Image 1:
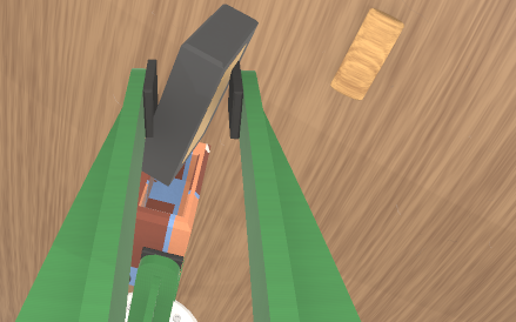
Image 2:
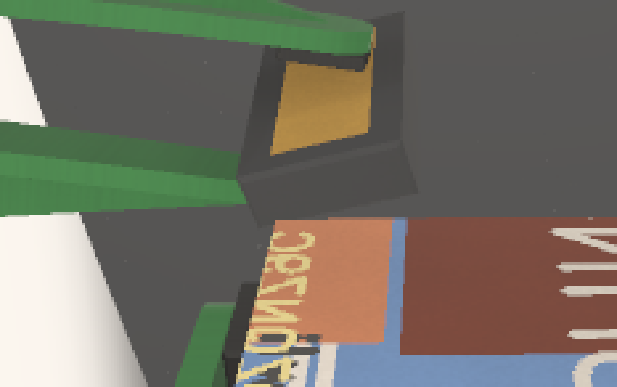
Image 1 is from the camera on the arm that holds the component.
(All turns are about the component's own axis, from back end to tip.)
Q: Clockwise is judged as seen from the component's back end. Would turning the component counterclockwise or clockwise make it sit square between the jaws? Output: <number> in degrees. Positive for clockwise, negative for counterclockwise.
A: -24

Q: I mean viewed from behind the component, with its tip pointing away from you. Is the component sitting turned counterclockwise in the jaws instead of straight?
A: No
